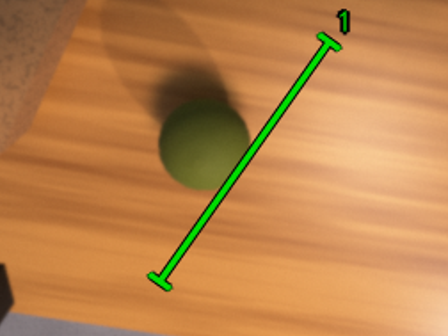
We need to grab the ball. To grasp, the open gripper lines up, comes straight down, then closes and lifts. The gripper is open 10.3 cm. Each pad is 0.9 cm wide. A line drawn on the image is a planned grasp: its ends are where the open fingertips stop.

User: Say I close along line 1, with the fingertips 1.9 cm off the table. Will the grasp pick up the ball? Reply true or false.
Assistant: false
